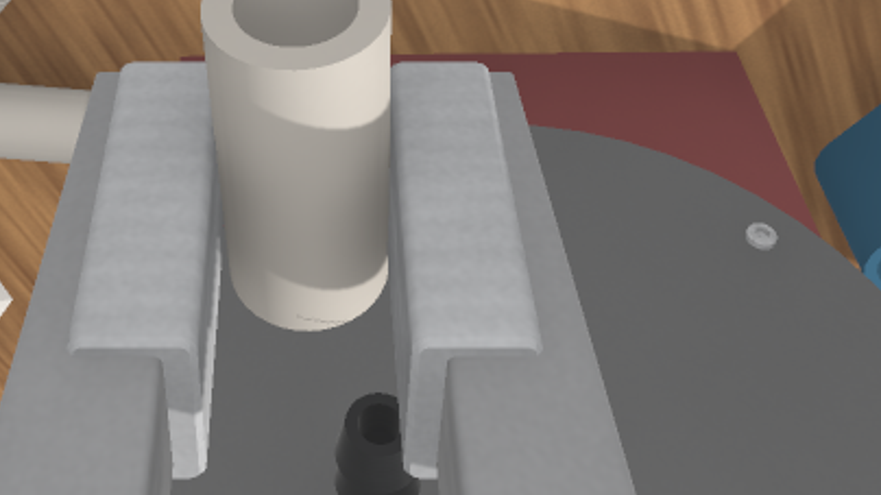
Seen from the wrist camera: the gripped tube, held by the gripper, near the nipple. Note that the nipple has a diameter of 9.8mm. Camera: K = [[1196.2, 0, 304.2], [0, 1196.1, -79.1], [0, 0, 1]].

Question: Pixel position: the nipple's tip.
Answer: [379, 423]
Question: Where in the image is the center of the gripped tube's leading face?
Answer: [309, 263]
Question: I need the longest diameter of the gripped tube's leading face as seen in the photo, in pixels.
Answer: 158
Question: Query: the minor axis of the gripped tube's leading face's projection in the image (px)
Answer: 130
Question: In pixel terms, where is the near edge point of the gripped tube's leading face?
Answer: [306, 332]
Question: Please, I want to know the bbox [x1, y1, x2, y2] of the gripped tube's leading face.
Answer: [230, 202, 388, 332]
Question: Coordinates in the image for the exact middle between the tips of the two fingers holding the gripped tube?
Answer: [304, 127]
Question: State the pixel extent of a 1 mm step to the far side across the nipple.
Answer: 8.3
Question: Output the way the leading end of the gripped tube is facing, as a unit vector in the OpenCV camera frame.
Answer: [0.04, 0.81, 0.59]
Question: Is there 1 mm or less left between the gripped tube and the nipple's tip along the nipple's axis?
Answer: no
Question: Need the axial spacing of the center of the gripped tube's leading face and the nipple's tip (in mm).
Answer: 26.7
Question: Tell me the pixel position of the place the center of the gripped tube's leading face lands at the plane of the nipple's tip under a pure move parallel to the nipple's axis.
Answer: [311, 426]
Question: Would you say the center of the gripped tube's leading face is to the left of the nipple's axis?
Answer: yes
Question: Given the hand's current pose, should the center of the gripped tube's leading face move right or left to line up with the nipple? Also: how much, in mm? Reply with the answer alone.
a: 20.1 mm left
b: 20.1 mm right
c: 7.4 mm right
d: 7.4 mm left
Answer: c
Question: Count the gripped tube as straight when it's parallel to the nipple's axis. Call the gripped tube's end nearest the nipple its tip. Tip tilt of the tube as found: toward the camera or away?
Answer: As found, the tip is tilted 2° away from the camera.
